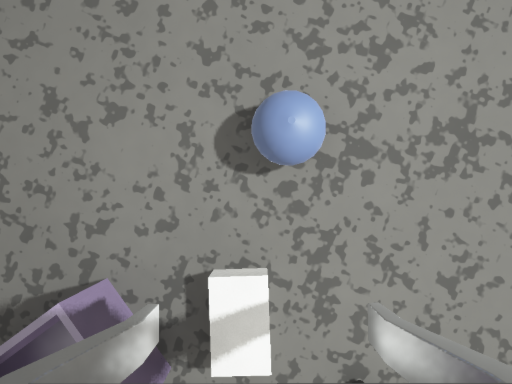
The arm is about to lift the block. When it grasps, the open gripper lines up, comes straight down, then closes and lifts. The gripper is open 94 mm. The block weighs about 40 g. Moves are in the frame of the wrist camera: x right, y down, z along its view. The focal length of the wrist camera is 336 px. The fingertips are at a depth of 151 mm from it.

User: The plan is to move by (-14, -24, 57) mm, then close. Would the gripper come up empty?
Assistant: Yes.

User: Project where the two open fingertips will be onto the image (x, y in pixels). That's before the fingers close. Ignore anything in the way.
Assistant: (163, 249) and (314, 247)

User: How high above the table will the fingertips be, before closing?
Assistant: 11 mm

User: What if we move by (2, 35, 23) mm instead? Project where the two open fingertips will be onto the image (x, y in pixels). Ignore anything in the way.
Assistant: (174, 372) and (356, 372)

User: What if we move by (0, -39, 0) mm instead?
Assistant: (158, 235) and (367, 234)

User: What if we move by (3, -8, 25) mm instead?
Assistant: (178, 288) and (357, 287)
